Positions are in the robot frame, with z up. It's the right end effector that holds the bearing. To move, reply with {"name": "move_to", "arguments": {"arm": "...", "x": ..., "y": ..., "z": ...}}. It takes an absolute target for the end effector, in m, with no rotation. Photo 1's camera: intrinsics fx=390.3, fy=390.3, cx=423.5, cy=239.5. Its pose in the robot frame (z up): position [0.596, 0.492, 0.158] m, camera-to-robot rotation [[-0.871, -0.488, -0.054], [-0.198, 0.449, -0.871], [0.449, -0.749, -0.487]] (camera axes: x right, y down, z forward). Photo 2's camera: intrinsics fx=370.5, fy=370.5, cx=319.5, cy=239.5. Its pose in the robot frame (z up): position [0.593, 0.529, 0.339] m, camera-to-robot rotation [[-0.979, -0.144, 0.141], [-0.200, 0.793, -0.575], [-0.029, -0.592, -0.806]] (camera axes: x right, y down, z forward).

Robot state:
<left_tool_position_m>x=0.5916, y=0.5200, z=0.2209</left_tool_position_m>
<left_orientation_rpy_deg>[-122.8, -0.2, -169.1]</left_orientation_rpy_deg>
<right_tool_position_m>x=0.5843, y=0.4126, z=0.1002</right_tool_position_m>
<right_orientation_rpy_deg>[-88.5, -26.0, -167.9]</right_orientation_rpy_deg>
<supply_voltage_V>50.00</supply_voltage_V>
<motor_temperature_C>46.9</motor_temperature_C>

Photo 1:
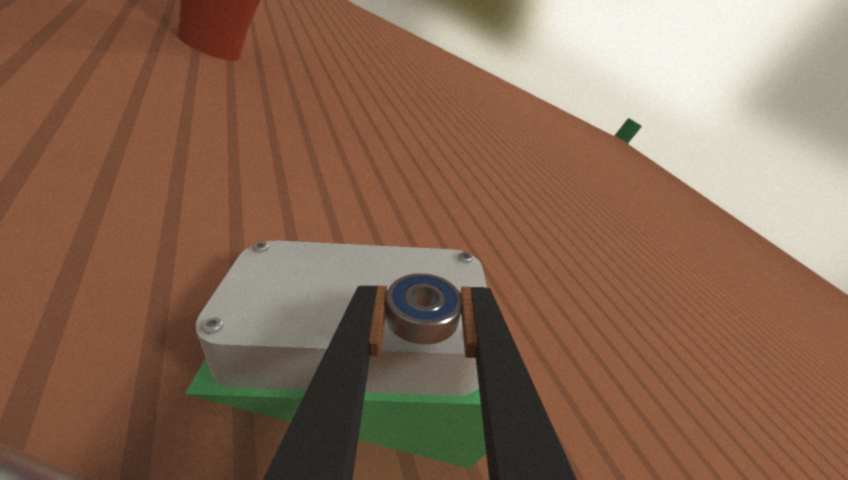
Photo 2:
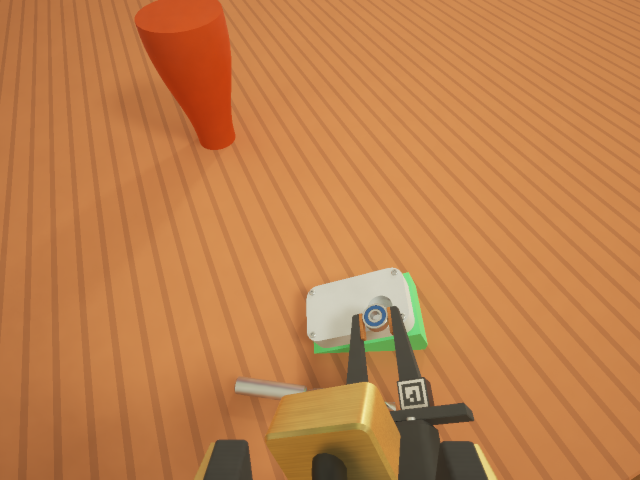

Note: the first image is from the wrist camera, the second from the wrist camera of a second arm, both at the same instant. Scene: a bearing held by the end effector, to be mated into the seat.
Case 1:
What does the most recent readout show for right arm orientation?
[-88.5, -26.0, -167.9]

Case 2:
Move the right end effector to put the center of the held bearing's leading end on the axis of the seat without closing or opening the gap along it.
{"name": "move_to", "arguments": {"arm": "right", "x": 0.5869, "y": 0.3997, "z": 0.1004}}

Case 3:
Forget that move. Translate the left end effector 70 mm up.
{"name": "move_to", "arguments": {"arm": "left", "x": 0.5916, "y": 0.5200, "z": 0.2909}}
